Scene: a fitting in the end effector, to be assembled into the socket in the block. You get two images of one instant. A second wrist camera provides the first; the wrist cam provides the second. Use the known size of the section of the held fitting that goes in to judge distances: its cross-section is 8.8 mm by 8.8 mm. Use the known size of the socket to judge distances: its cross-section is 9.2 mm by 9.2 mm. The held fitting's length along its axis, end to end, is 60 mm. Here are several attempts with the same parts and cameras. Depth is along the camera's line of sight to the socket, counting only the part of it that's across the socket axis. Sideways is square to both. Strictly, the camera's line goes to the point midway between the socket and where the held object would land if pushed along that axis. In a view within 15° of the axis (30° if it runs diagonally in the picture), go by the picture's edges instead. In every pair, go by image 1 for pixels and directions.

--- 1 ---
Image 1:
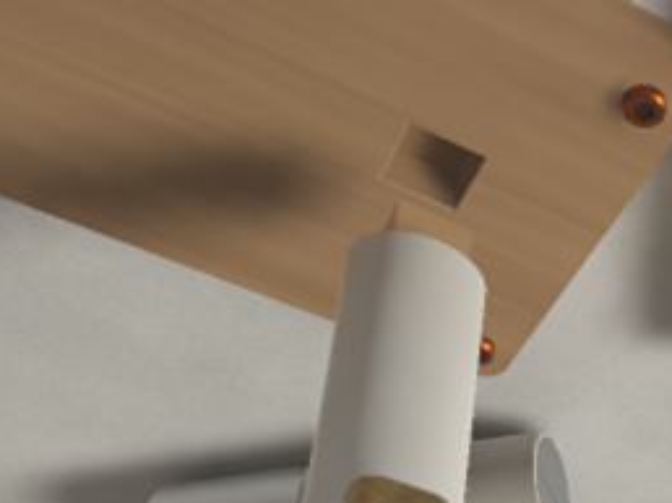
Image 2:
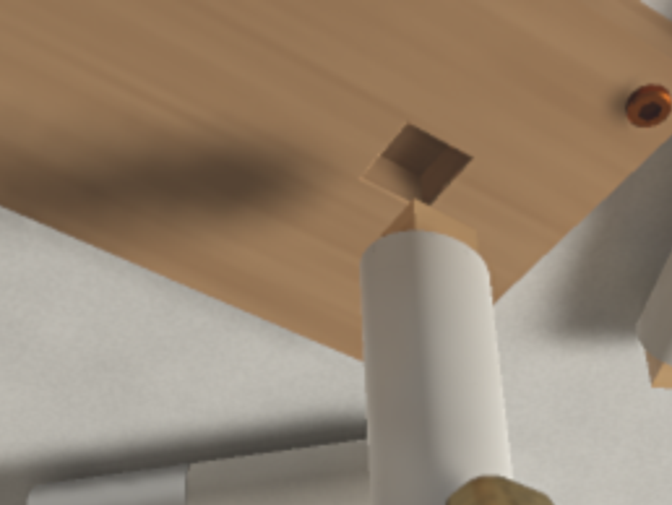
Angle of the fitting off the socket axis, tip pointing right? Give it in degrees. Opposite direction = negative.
0

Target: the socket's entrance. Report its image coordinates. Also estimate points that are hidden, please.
[432, 168]

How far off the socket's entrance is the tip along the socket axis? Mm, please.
11.5 mm

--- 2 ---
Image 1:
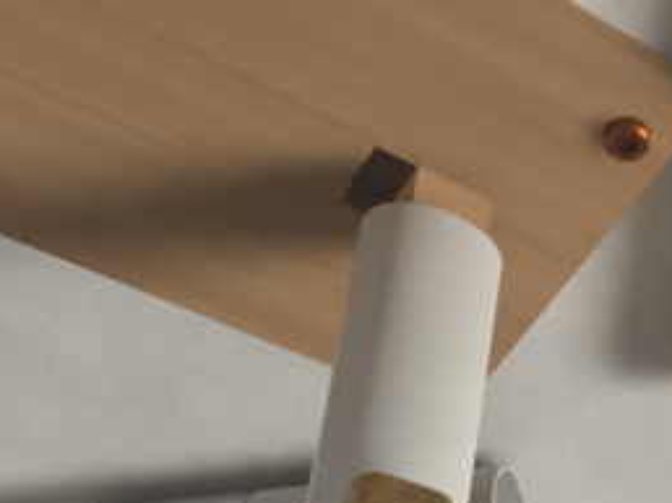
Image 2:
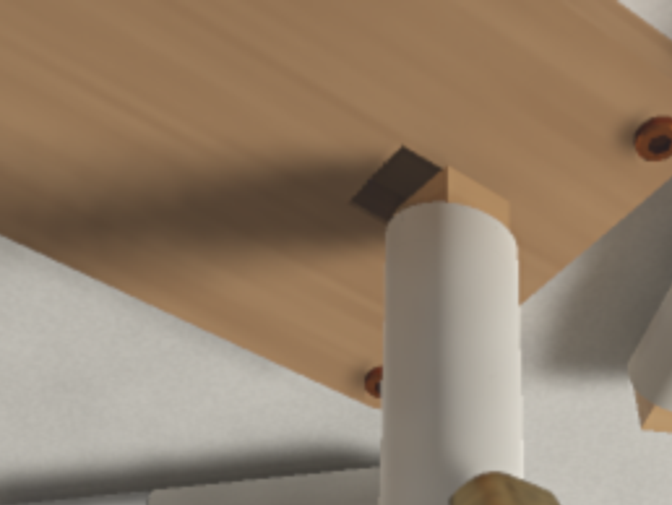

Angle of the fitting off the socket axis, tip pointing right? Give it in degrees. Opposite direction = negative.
1

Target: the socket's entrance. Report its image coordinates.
[396, 194]

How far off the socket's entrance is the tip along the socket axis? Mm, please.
1.1 mm

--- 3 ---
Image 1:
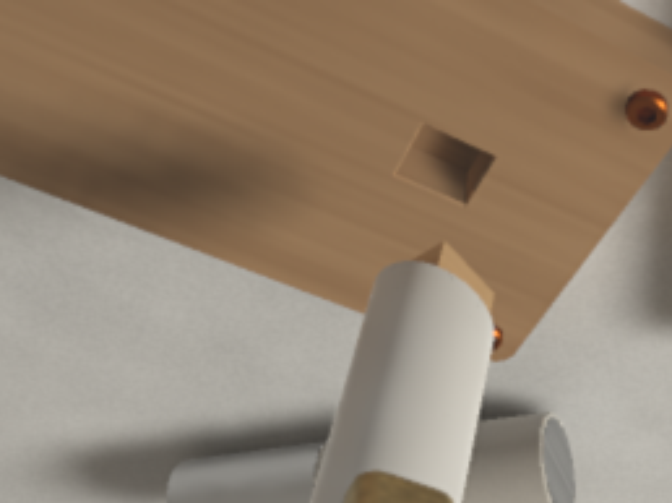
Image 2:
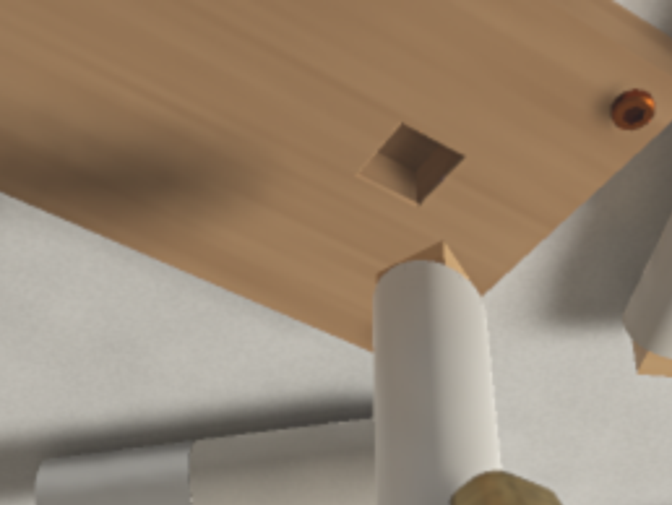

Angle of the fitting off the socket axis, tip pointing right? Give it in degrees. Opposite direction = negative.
4

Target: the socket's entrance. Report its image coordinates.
[444, 166]

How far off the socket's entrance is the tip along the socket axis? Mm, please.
18.3 mm

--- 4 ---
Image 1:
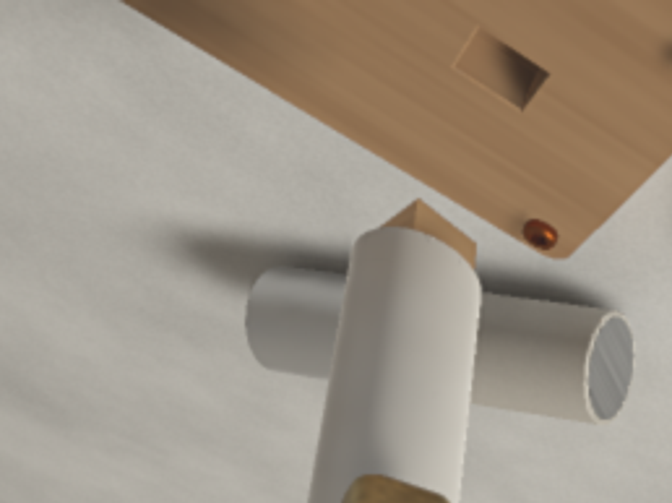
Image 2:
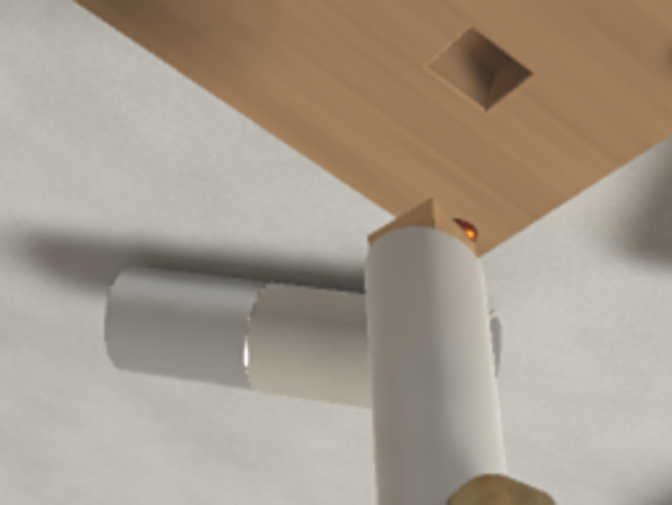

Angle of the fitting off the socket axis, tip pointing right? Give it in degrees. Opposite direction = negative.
-12

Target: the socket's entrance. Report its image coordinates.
[499, 70]

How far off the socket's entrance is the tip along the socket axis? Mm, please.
25.0 mm

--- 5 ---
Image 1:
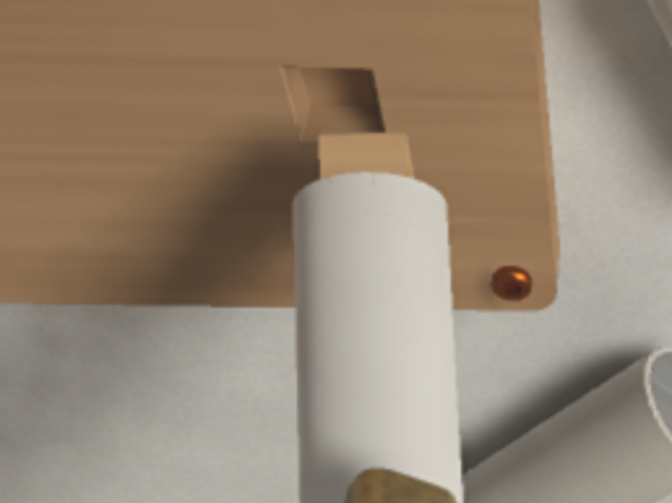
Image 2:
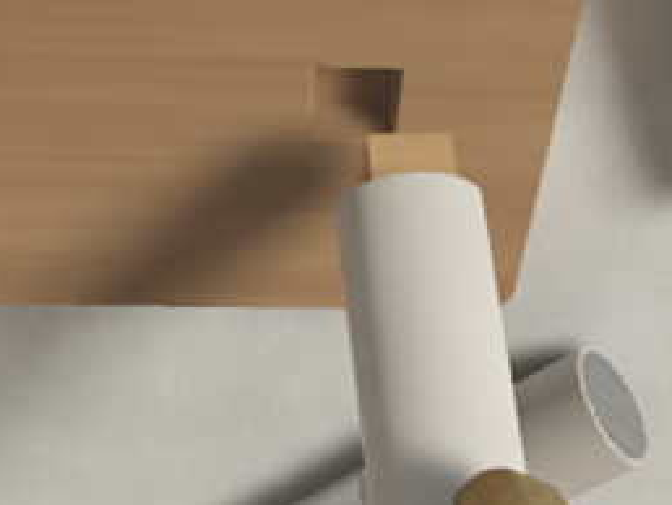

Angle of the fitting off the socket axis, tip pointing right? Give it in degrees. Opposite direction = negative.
-10

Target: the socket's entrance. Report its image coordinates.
[335, 106]

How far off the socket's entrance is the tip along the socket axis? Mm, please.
8.4 mm
